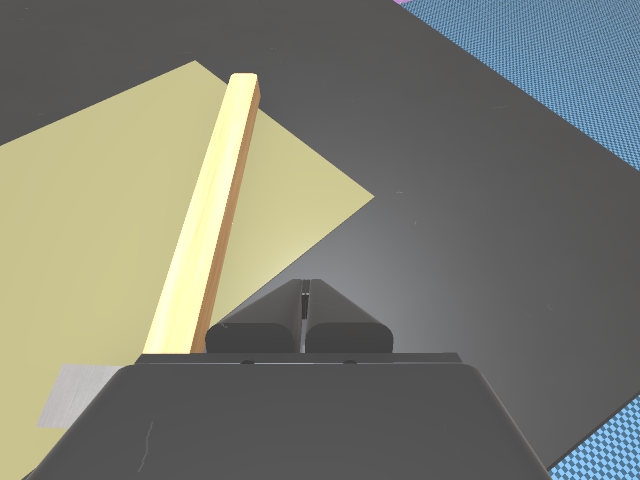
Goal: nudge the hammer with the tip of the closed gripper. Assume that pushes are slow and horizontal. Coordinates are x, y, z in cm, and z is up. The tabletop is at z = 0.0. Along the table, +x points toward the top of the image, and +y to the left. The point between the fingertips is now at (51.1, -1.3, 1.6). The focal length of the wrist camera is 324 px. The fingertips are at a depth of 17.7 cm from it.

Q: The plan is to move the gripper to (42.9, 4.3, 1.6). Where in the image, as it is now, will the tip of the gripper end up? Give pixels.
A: (166, 476)

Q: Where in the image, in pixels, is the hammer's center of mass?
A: (164, 359)

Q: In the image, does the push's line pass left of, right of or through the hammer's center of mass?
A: Right of it

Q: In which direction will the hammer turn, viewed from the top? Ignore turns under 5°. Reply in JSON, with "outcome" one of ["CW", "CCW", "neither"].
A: {"outcome": "CW"}

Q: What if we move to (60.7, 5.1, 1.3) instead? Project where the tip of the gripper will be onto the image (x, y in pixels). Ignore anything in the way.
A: (218, 167)
